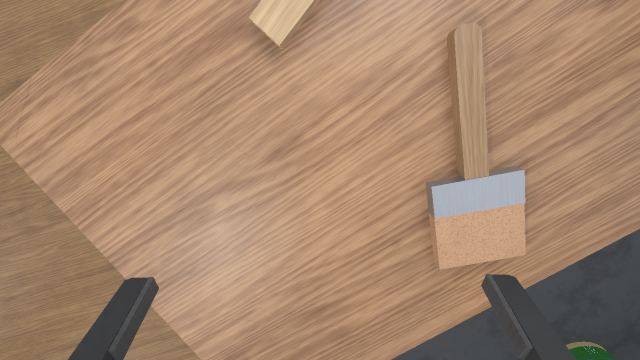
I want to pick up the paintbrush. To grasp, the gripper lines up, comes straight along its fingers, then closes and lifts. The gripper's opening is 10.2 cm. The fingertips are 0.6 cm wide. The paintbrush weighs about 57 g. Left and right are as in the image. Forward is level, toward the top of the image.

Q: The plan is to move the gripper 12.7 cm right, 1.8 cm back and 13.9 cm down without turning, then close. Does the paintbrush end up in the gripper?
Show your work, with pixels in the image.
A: Open fingertips: [416, 198] and [548, 197]
Their height above the table: 0.6 cm
Way in: clear.
The fingers overlap it by 0.8 cm from their tips.
Width at the pads: 7.1 cm
Once gripped, the pads press on it about 10° from head-on.
Weight: about 57 g
Center of mass: [473, 184]
The pads can hold that.
Answer: Yes.
